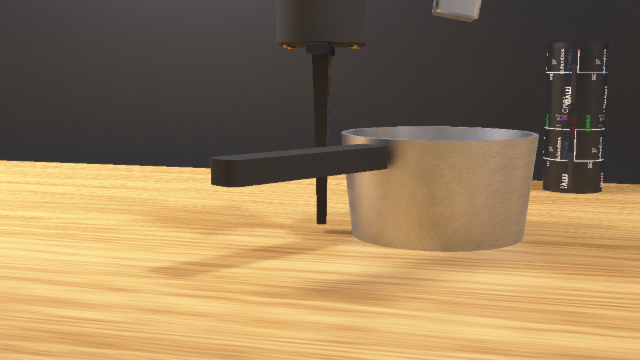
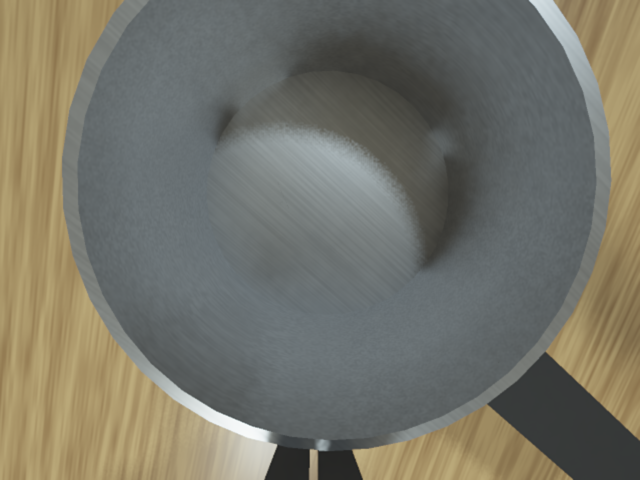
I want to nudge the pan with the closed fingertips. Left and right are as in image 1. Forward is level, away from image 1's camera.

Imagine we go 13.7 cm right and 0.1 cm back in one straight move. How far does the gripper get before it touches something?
About 1.0 cm
